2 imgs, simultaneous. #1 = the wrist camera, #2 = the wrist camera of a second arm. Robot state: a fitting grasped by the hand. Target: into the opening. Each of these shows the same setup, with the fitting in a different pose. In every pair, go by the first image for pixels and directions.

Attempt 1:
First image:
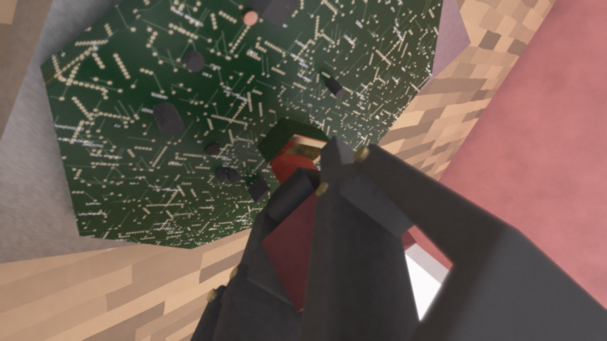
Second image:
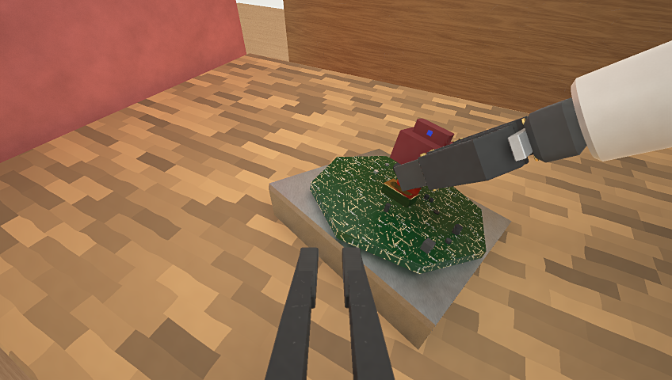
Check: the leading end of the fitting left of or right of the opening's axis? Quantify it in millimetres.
Left, 7 mm
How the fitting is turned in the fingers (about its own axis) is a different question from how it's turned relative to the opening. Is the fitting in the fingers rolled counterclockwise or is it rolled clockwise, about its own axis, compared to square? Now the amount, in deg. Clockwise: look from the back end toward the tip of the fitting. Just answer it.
0 deg
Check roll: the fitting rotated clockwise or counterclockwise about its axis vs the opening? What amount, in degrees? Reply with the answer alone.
0 deg
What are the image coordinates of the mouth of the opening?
[303, 154]
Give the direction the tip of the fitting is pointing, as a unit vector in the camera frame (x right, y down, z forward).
[-0.49, -0.75, 0.45]
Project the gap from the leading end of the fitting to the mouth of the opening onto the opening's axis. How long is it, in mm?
1 mm

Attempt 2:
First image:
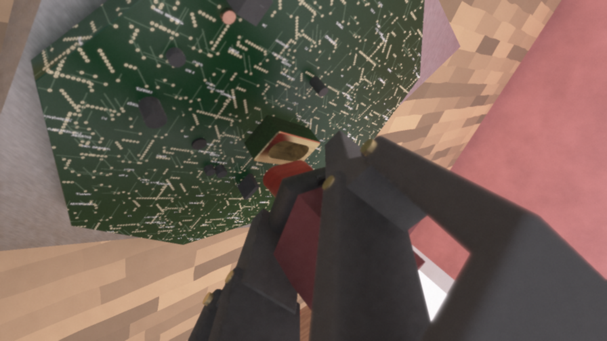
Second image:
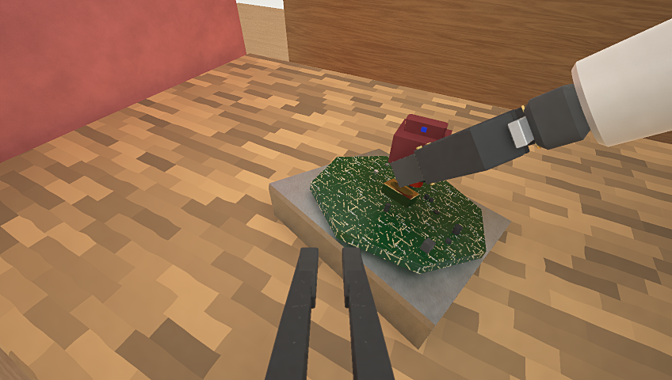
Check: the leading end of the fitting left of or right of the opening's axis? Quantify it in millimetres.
Left, 7 mm
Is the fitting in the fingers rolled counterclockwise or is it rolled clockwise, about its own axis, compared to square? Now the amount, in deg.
Counterclockwise, 19 deg
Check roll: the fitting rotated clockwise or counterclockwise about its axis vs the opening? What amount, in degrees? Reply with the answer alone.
Counterclockwise, 19 deg
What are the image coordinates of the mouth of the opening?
[289, 151]
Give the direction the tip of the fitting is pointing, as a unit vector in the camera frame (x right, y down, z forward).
[-0.62, -0.61, 0.49]
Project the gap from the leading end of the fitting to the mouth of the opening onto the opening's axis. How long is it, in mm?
7 mm

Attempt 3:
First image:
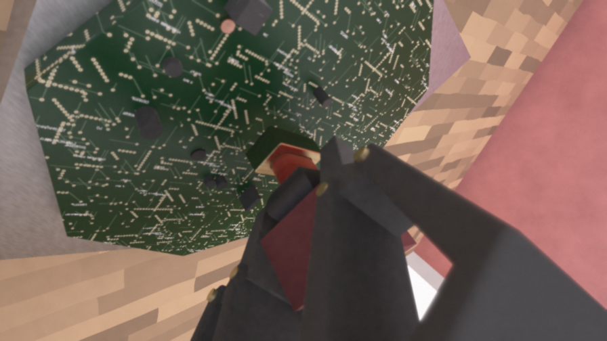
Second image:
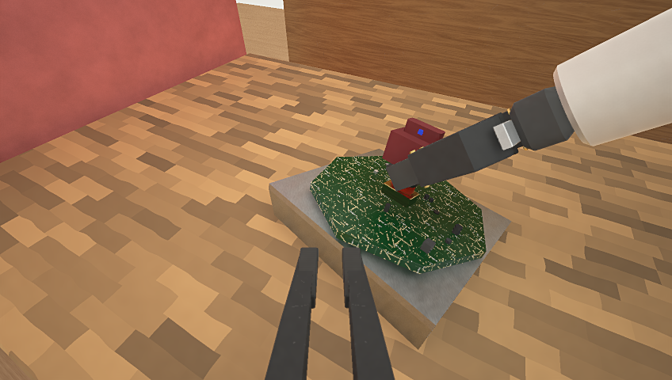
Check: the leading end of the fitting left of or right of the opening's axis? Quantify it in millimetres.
0 mm
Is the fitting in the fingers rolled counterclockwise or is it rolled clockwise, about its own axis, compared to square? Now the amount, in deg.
0 deg
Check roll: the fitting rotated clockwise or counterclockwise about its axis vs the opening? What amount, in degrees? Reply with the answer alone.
0 deg
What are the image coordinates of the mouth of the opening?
[292, 163]
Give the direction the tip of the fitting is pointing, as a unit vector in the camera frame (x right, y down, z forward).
[-0.47, -0.75, 0.47]
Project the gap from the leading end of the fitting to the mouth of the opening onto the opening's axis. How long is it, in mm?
0 mm
